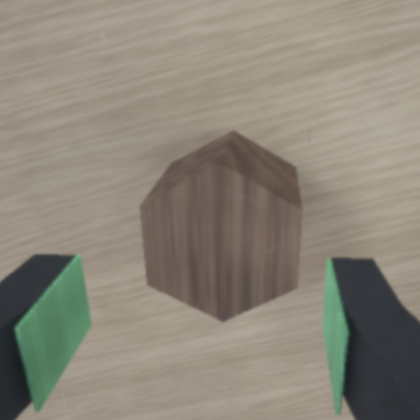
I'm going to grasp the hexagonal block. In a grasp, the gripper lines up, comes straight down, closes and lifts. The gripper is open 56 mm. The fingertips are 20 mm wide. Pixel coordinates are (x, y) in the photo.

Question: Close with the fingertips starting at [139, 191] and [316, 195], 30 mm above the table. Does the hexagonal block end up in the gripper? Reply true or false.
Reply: true
